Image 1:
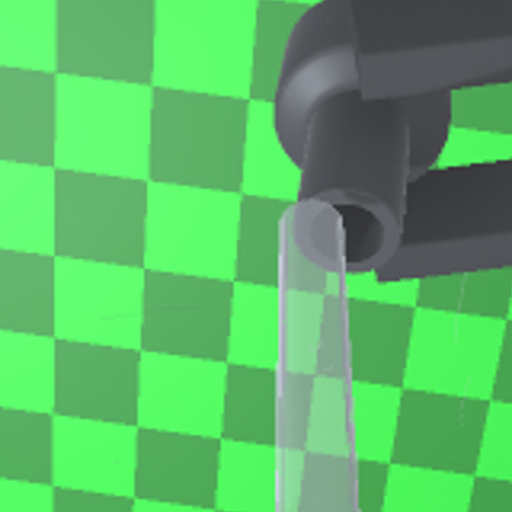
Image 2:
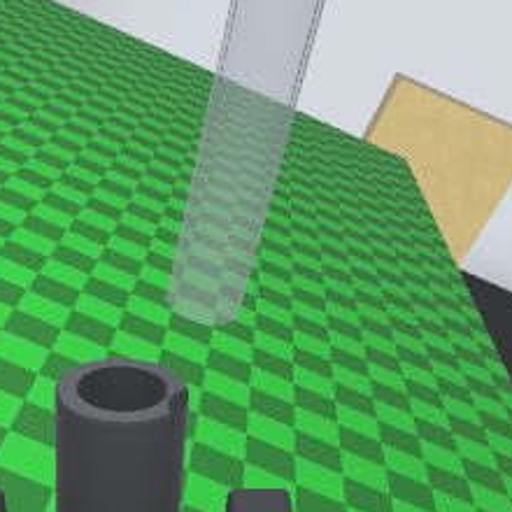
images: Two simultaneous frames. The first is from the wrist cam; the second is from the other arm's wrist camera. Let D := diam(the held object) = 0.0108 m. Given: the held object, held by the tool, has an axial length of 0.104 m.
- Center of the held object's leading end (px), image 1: x=311, y=227
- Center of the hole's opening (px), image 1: x=346, y=234
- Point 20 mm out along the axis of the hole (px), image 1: x=337, y=309
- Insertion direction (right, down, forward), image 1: [0.10, -0.75, 0.65]
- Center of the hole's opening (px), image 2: x=121, y=388
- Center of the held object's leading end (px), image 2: x=202, y=304
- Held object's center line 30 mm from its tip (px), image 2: x=252, y=102
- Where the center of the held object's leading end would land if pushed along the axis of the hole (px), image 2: x=196, y=375
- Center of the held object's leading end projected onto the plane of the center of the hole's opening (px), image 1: x=318, y=183
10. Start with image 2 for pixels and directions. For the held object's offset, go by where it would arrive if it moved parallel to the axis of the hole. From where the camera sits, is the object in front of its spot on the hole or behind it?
behind
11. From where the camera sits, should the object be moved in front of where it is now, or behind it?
in front
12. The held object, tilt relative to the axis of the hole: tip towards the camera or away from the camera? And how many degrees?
Away, 6.6°
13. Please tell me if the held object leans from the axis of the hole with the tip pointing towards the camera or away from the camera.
Away
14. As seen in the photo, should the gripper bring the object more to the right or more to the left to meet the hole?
It should bring it more to the left.
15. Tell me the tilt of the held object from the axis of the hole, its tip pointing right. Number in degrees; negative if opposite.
-7.8
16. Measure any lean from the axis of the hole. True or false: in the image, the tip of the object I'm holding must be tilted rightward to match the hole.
True
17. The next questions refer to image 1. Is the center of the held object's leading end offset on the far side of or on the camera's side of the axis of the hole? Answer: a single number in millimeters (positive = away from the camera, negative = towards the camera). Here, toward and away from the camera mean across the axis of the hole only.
-11
